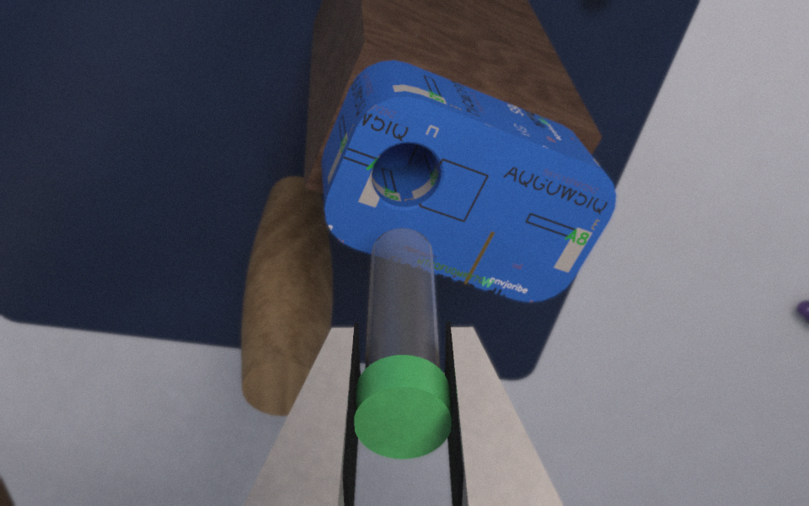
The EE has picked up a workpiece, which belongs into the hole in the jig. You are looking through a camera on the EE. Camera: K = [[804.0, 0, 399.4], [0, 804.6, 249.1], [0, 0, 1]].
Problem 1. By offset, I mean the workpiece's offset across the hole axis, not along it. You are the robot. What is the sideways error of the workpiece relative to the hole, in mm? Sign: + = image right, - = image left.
-5 mm
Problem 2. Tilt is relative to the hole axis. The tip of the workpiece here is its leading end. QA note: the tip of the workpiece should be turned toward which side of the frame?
Left
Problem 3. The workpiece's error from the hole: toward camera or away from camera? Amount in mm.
Away from camera, 9 mm.
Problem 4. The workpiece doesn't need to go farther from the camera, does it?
No, it doesn't.
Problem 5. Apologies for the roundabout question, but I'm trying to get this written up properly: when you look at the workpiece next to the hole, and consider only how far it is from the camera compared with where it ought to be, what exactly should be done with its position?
Move it closer to the camera
